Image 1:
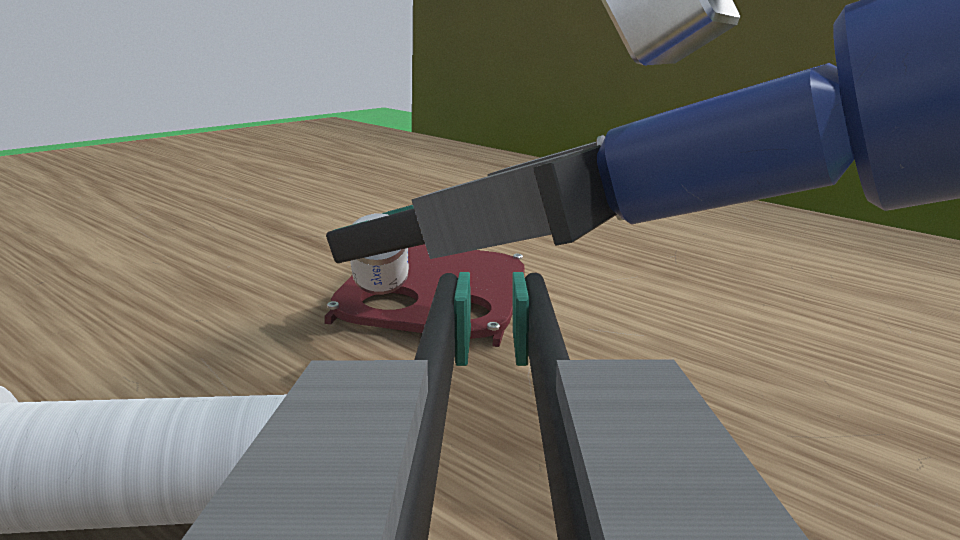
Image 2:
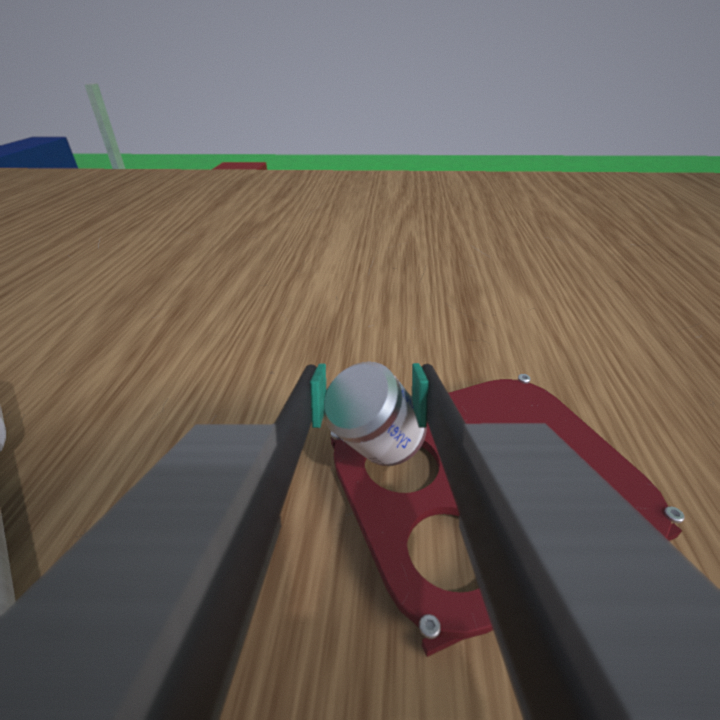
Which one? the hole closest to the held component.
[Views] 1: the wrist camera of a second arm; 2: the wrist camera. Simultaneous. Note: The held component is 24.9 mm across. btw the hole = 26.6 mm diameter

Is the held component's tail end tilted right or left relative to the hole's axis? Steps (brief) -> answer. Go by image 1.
Lower end at (380, 274)
10 mm back along its center line: (379, 260)
If it were straight, that would be at (380, 253)
The difference has a component of 1.0 px left
At about 2.28 px/mm, that's 1.0 / 2.28 = 0.4 mm
Its tail end leans asin(0.4 / 10) = 2° that way, so its lower end points right
So: left
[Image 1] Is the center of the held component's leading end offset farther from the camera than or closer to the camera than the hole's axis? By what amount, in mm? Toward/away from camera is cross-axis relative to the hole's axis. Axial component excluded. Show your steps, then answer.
Image 1: lower end at (380, 274), hole at (389, 296)
Image 2: lower end at (393, 432), hole at (401, 461)
Let g be the gap along the axis, d the offset away from image 1's camera, and s the offset to the right in image 1
s ≈ -4.0 mm
In image 1 it looks 10.3 mm out along the axis: 0.91 g + 0.42 d = 10.3
In image 2 it looks -3.3 mm across the axis (right is positive): 0.68 d + 0.73 s = -3.3
Solving: g = 11.6 mm, d = -0.6 mm
So: 0.6 mm closer
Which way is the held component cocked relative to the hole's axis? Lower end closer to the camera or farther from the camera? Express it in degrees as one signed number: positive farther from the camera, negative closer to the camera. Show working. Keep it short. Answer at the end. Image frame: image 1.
If it were straight, the held component would be seen about 67° from end-on
It's seen about 36° from end-on
Its tail end leans 67 - 36 = 31° closer to the camera, so its lower end points farther from the camera
So: 31
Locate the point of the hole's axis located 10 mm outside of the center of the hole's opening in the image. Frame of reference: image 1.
(389, 277)
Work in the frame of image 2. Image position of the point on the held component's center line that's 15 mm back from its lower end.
(375, 415)
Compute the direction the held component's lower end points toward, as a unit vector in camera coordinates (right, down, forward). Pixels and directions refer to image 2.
[0.44, 0.50, 0.75]
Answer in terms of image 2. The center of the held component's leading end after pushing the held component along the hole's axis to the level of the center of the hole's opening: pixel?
(392, 455)
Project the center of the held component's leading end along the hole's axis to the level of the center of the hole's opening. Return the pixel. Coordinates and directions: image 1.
(381, 297)
